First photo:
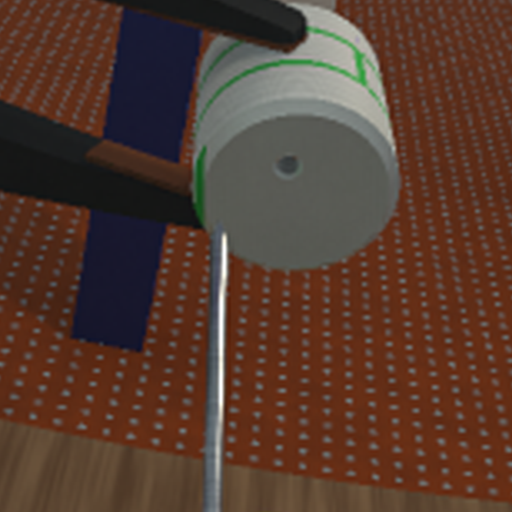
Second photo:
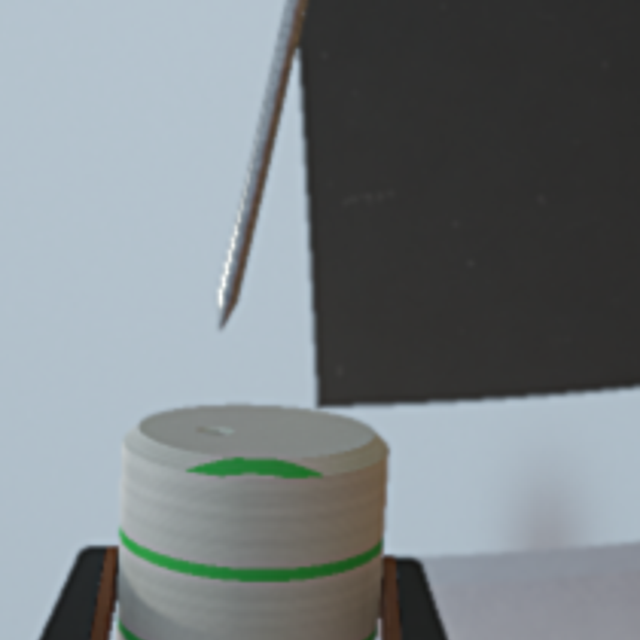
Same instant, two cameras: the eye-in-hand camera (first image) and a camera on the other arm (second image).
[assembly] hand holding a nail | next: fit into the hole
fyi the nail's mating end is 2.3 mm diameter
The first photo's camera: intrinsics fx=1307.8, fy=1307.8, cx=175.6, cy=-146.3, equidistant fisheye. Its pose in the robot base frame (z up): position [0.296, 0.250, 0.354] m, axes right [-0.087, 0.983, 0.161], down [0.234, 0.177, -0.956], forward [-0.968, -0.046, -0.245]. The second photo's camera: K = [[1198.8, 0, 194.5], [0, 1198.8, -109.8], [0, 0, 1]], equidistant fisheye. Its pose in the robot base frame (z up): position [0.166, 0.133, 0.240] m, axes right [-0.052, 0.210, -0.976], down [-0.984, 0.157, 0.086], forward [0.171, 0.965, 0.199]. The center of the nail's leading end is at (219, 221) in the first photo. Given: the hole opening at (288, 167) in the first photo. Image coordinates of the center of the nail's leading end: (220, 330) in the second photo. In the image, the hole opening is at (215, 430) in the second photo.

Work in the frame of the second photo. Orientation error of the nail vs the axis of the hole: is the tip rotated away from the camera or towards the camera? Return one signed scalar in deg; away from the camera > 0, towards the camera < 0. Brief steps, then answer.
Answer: If it were straight, the nail would be seen about 81° from end-on
It's seen about 81° from end-on
Its back end leans 81 - 81 = 0°
Final answer: 0

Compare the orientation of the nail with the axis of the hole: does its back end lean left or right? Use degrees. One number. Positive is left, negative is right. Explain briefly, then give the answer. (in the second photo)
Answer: Tip at (220, 330)
30 mm back along its center line: (283, 57)
If it were straight, that would be at (230, 50)
The difference has a component of 53.2 px right
At about 9.41 px/mm, that's 53.2 / 9.41 = 5.7 mm
Its back end leans asin(5.7 / 30) = 11° that way, so its tip points left
Final answer: -11

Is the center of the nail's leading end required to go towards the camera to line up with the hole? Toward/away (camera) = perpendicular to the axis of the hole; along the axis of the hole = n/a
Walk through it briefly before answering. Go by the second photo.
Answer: The second photo: tip at (220, 330), hole at (215, 430)
The first photo: tip at (219, 221), hole at (288, 167)
Let g be the gap along the axis, d the offset away from the second photo's camera, and s the offset to the right in the second photo
s ≈ 0.1 mm
In the second photo it looks 10.7 mm out along the axis: 0.97 g + 0.24 d = 10.7
In the first photo it looks -9.7 mm across the axis (right is positive): 1.0 d - 0.06 s = -9.7
Solving: g = 13.4 mm, d = -9.7 mm
Final answer: no
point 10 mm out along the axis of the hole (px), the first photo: (290, 205)
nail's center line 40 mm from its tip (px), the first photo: (213, 465)
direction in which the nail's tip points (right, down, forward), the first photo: [0.04, -0.49, 0.87]
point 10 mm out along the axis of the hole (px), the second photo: (218, 346)
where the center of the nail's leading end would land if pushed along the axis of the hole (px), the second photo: (215, 451)
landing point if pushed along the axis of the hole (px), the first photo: (220, 168)
